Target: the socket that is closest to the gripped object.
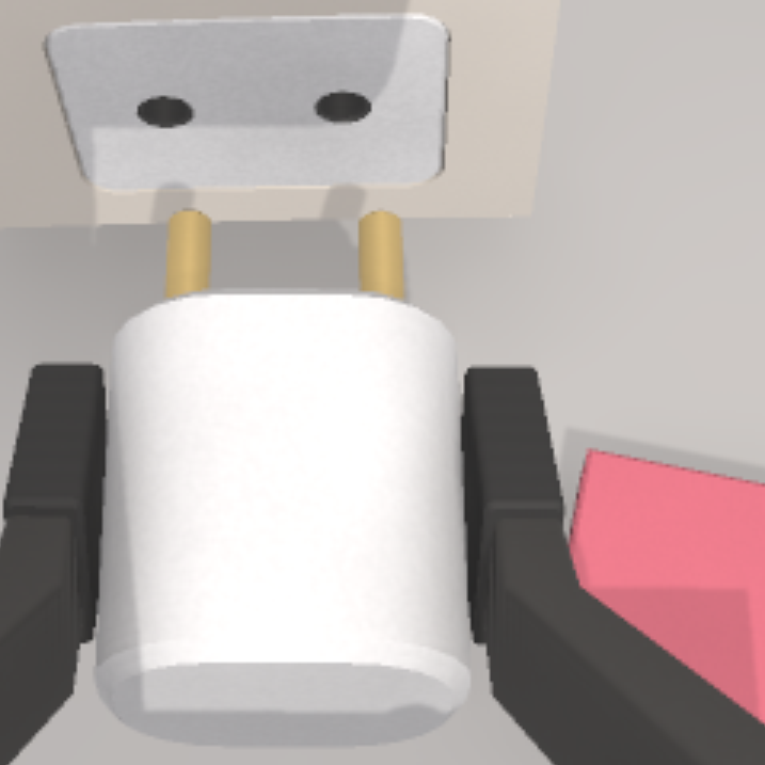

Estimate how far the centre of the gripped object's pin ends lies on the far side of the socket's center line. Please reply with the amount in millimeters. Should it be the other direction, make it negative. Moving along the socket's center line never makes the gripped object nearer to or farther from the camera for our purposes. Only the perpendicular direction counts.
-4
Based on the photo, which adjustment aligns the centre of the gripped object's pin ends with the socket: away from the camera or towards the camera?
Away
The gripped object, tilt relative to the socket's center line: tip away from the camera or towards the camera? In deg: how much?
4° away
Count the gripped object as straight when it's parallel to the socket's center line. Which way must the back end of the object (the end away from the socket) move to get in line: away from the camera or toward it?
Away from the camera
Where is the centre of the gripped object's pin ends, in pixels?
(285, 219)
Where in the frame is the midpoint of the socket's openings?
(253, 109)
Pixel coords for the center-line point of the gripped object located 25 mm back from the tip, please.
(284, 441)
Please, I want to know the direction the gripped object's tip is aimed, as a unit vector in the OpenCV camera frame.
[0.01, -0.90, 0.44]
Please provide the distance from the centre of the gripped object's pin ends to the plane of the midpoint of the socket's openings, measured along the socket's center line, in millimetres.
16
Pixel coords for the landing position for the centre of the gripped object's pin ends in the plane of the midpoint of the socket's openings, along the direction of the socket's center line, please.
(286, 87)
